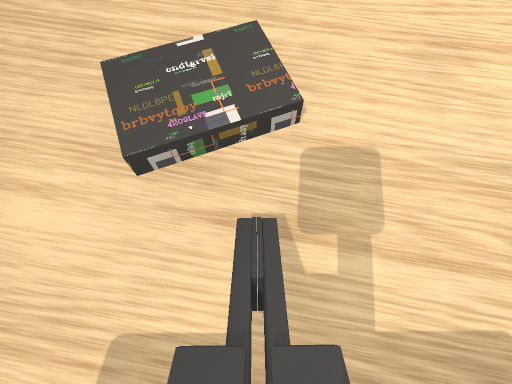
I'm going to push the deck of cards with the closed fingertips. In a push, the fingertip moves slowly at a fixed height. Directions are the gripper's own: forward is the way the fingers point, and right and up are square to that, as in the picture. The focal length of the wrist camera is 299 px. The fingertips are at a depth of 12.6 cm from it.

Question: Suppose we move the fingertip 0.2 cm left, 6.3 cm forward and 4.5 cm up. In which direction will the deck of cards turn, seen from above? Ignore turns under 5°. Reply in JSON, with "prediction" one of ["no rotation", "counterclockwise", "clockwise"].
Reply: {"prediction": "counterclockwise"}
